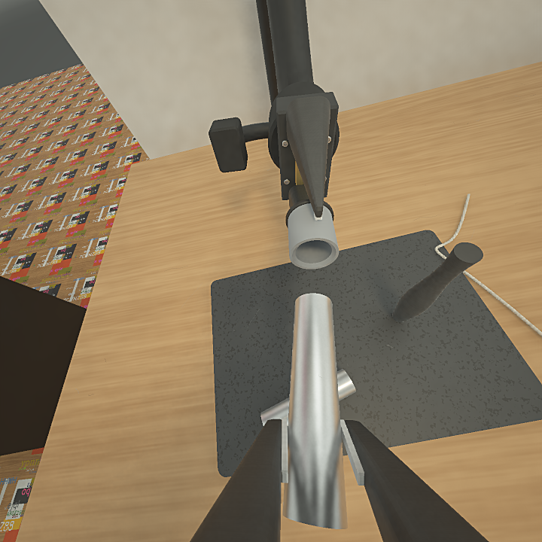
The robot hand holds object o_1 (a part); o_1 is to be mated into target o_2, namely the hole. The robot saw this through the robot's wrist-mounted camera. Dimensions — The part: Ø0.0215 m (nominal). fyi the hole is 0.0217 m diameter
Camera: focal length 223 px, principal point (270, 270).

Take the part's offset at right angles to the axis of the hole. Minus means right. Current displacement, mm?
3.5 mm
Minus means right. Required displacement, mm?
-3.5 mm
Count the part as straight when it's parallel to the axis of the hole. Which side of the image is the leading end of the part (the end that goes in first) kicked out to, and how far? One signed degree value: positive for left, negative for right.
-5°
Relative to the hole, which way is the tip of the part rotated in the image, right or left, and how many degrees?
Right, 5 degrees
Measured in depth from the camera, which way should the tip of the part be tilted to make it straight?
Toward the camera
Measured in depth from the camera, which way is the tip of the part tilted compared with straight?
Away from the camera
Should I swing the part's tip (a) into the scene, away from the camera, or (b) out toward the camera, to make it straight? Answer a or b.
b
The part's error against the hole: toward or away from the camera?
Away
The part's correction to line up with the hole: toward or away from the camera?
Toward
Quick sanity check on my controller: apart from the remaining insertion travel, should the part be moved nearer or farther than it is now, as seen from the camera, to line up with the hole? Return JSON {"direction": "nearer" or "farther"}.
{"direction": "nearer"}
